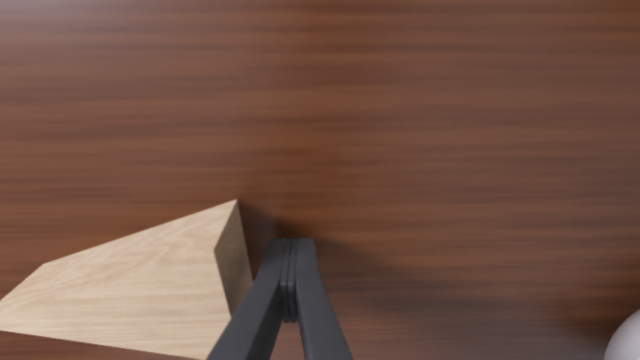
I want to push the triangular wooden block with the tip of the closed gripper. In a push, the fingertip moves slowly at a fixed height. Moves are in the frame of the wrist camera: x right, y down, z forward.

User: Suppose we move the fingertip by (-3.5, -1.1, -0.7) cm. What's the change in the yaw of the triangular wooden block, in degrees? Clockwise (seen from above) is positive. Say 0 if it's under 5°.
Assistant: -13
